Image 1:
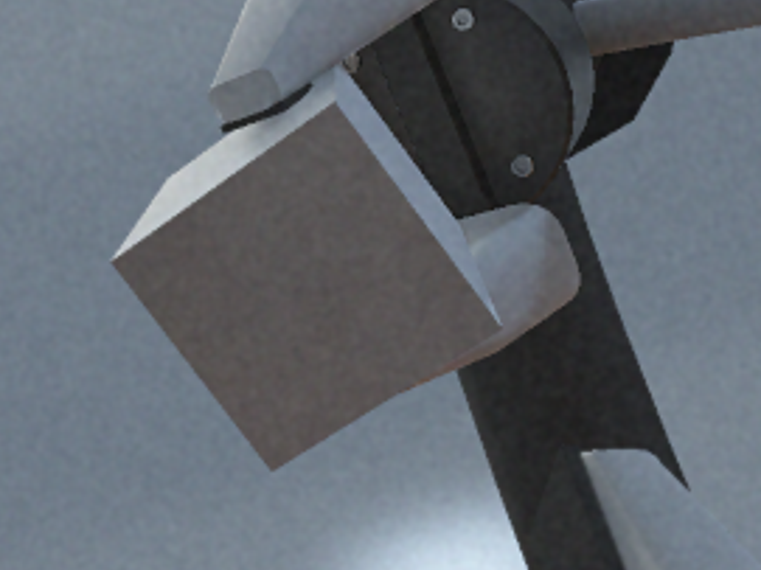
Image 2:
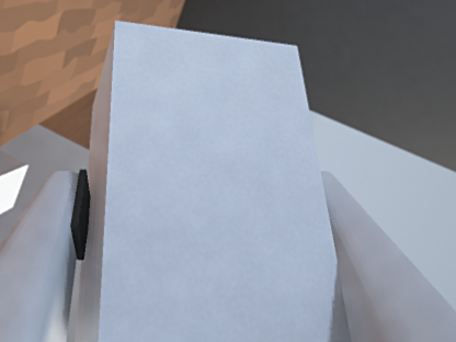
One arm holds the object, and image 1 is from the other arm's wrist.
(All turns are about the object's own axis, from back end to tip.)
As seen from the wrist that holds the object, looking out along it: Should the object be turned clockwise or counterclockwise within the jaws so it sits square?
counterclockwise
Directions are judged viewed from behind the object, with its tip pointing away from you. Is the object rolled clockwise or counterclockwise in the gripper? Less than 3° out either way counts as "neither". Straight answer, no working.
clockwise
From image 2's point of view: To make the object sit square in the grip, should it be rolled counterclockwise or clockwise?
counterclockwise
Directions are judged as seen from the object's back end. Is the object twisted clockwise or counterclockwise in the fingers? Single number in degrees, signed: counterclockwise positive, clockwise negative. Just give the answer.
-13
